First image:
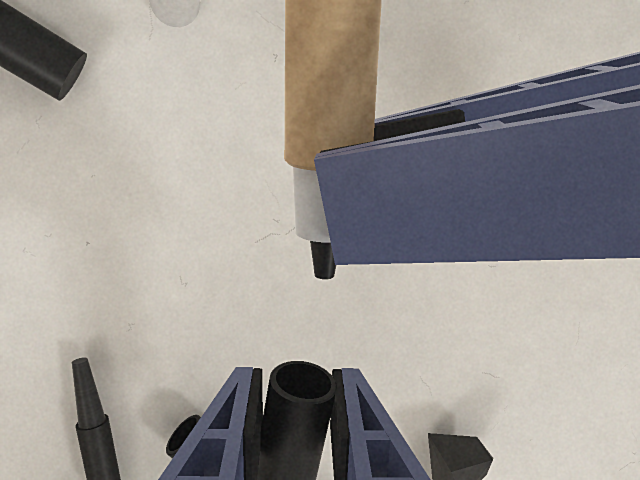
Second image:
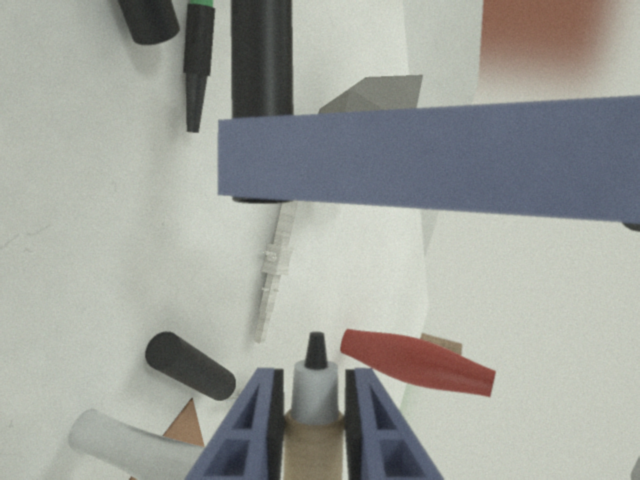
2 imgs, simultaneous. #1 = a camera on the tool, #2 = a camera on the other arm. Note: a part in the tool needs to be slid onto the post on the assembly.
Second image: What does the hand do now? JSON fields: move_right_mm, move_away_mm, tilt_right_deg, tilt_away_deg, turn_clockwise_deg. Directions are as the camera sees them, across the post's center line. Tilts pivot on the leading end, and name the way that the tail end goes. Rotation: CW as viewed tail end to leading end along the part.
{"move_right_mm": 12.6, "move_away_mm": -5.1, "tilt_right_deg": 2, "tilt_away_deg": -9, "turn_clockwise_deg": 0}
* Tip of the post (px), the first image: [324, 275]
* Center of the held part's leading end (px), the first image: [303, 380]
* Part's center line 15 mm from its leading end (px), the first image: [292, 436]
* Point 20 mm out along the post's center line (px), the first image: [321, 379]
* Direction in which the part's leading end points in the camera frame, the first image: [0.17, -0.91, -0.37]
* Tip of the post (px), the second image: [317, 333]
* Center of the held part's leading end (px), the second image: [263, 200]
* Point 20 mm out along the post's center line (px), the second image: [319, 244]
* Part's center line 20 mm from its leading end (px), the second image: [262, 113]
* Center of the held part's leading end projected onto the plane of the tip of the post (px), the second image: [261, 326]
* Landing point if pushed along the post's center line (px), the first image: [306, 248]
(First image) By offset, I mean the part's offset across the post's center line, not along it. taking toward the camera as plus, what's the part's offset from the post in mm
-13 mm
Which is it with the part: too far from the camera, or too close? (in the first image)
Too far from the camera, 13 mm.
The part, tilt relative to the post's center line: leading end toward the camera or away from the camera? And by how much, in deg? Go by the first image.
Toward, 3 deg
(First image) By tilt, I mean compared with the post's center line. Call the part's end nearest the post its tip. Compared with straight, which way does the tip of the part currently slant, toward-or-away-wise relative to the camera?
Toward the camera
